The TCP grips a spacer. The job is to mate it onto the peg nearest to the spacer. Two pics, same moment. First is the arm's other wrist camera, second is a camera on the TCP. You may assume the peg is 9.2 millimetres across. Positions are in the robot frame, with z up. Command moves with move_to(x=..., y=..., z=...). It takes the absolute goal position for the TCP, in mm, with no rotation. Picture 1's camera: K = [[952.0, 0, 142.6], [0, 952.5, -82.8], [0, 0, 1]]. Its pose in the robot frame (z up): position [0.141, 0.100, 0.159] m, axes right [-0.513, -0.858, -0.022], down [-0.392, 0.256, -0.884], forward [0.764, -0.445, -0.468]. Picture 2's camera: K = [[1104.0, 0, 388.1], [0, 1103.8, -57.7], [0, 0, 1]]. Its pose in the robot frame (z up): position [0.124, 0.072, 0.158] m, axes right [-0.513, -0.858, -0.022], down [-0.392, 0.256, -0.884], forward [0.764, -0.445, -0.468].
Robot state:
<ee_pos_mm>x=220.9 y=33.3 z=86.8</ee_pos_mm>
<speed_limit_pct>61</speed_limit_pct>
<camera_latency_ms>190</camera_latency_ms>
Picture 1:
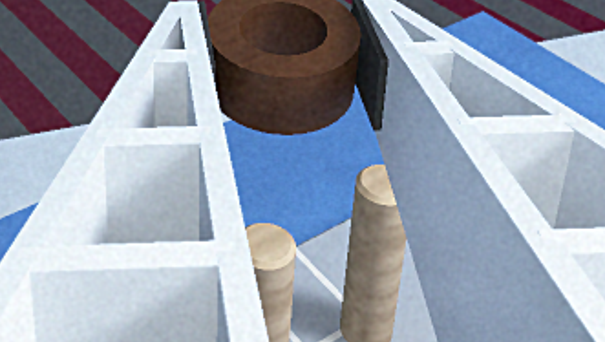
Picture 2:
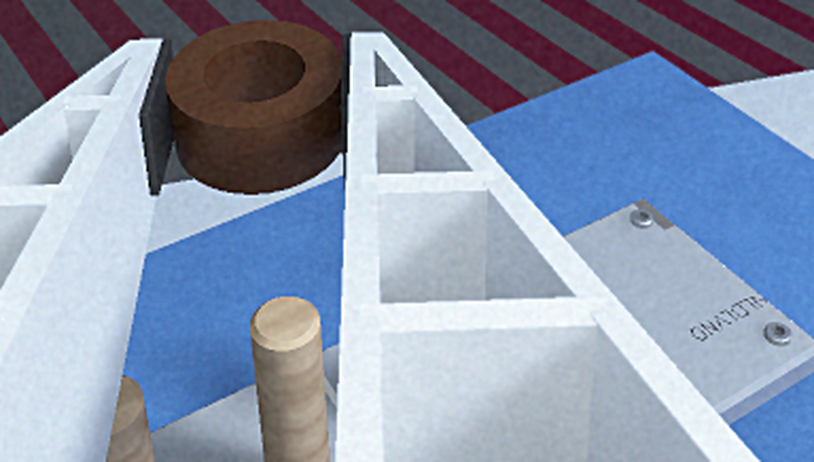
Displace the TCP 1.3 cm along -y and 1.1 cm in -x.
move_to(x=209.9, y=20.3, z=86.8)
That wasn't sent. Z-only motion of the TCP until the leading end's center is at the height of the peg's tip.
move_to(x=220.9, y=33.3, z=53.6)
